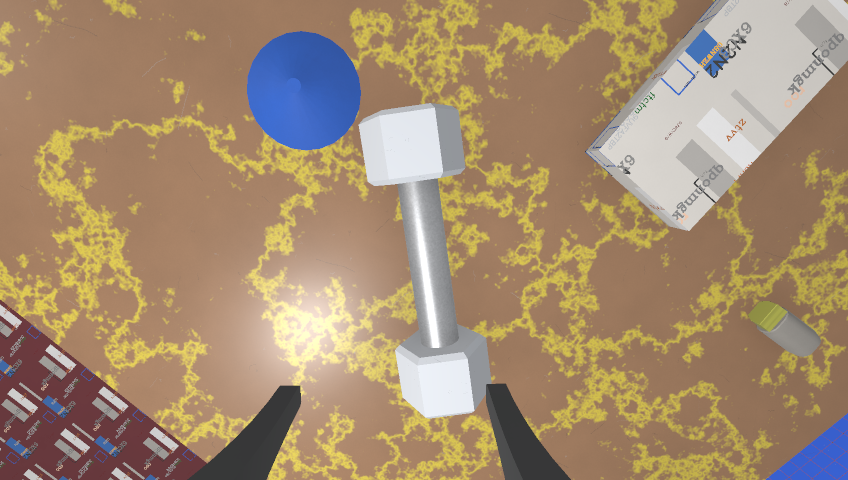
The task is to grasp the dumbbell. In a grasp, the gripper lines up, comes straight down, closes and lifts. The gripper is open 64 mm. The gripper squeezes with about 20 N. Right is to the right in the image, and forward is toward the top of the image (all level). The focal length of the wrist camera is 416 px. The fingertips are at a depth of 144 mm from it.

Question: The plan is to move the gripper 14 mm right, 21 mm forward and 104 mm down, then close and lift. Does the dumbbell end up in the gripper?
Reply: No.

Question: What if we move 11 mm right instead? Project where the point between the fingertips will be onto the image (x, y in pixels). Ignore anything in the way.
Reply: [425, 393]

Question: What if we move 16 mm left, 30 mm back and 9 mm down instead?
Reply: [355, 452]

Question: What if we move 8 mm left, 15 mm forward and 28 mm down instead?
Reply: [377, 322]

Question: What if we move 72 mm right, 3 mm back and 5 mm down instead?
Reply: [594, 392]

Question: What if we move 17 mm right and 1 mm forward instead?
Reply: [442, 390]

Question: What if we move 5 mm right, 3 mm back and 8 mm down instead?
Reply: [407, 390]

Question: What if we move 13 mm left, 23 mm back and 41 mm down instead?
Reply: [372, 391]
